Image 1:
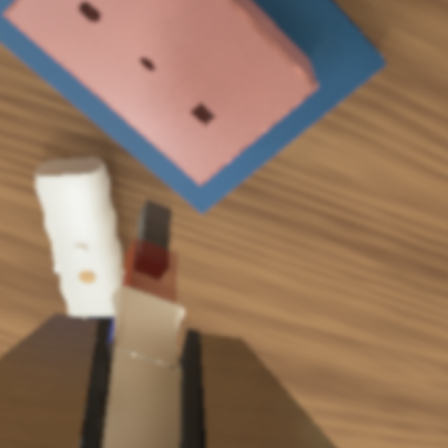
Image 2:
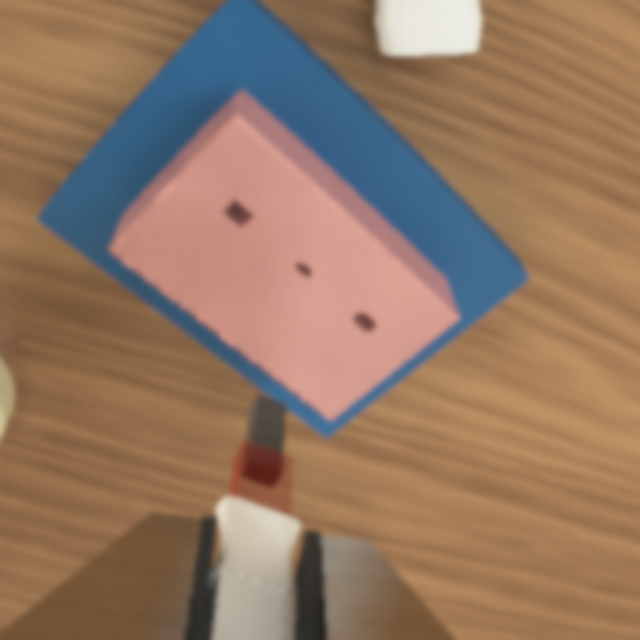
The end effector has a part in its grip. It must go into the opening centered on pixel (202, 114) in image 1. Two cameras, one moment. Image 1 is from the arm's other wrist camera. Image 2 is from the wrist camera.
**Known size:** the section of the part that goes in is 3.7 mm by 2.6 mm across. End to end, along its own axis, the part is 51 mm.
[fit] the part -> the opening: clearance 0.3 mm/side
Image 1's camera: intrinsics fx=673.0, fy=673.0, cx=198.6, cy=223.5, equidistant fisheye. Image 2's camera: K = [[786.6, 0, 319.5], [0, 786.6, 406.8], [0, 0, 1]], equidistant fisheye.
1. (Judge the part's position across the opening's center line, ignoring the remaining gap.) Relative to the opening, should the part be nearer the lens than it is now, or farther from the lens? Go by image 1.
Farther

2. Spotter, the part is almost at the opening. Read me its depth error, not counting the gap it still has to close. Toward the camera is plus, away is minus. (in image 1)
+5.2 mm

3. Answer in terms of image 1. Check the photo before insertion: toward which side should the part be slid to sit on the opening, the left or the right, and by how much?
The right, 6.1 mm

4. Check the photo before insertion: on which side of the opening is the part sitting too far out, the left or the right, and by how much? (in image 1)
The left, 6.1 mm

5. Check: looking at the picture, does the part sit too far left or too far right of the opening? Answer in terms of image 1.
Too far left

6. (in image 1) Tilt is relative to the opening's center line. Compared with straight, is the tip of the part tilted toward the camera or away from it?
The tip is tilted 2° toward the camera.

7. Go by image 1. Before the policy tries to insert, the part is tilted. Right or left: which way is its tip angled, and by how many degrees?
Left, 2 degrees
